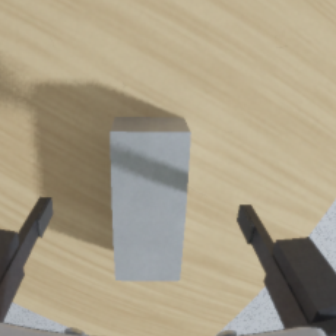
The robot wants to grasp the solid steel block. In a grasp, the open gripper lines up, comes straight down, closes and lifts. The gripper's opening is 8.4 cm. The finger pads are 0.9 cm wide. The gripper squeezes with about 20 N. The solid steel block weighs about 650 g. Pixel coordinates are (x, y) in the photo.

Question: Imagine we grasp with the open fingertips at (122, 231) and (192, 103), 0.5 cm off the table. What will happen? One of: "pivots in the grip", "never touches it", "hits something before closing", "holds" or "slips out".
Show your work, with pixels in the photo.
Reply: Way in: a finger hits the solid steel block at (127, 257).
Answer: hits something before closing
